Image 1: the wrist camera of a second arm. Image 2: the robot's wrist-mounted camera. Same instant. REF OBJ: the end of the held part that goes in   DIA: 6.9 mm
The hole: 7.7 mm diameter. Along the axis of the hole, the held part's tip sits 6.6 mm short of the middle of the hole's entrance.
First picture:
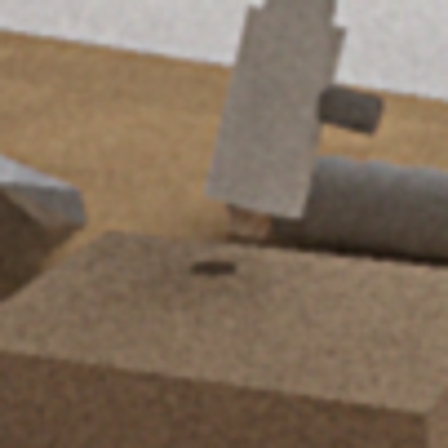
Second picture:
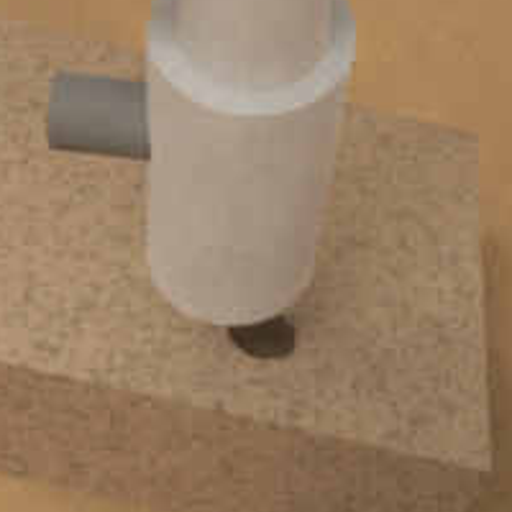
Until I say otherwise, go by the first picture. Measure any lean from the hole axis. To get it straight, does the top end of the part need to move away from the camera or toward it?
Toward
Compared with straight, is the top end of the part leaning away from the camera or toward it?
Away
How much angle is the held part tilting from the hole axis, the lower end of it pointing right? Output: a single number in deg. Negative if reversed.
-14
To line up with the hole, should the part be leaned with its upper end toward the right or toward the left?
Its upper end should be leaned toward the left.
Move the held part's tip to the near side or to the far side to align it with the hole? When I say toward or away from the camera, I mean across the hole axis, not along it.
far side
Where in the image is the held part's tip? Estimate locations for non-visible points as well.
(245, 232)
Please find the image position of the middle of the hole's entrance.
(213, 268)
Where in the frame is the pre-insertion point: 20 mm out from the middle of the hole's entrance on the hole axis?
(212, 152)
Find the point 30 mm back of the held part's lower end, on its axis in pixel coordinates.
(288, 53)
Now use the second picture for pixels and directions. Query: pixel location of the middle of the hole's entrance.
(262, 332)
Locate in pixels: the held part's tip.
(227, 281)
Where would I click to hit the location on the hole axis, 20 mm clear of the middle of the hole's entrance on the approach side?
(316, 190)
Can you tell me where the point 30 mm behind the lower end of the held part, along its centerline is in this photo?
(246, 84)
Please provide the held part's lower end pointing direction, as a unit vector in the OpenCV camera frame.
[0.00, 0.40, 0.92]
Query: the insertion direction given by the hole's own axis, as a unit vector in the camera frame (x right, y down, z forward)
[-0.20, 0.58, 0.79]
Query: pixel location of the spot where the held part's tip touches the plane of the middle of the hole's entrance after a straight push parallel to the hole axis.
(213, 325)
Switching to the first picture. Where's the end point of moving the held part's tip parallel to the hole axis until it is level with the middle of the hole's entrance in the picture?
(245, 270)
